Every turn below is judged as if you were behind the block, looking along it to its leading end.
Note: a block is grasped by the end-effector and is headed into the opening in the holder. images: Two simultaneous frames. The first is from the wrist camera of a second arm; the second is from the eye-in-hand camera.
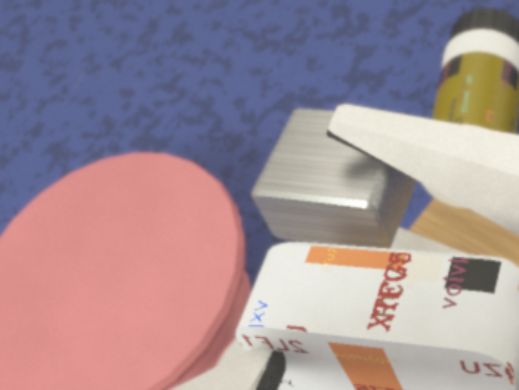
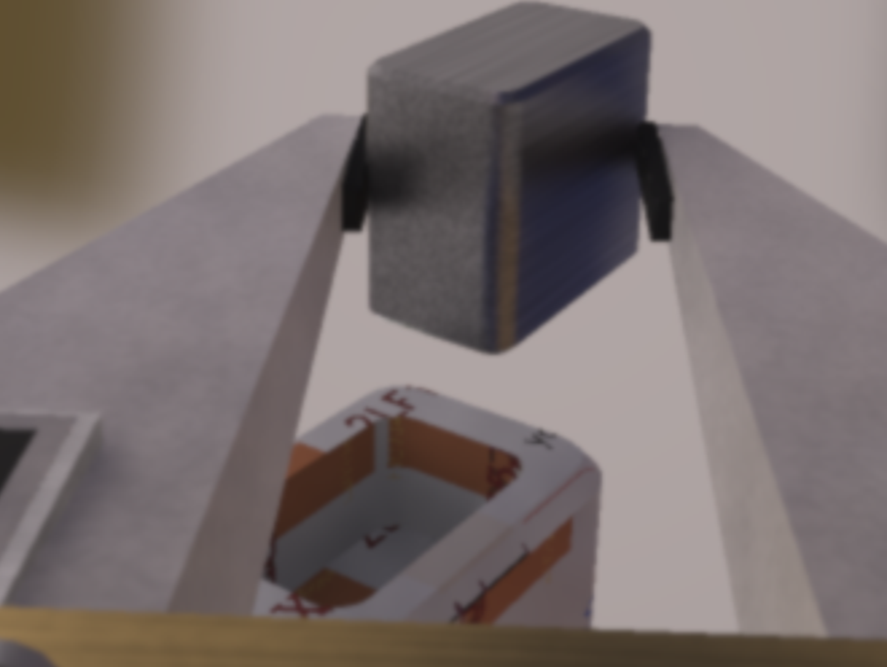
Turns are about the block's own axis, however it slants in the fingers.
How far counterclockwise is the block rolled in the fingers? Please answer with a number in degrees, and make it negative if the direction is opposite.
-31

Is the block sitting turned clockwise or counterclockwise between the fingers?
Clockwise

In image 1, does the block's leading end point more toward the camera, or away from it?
Toward
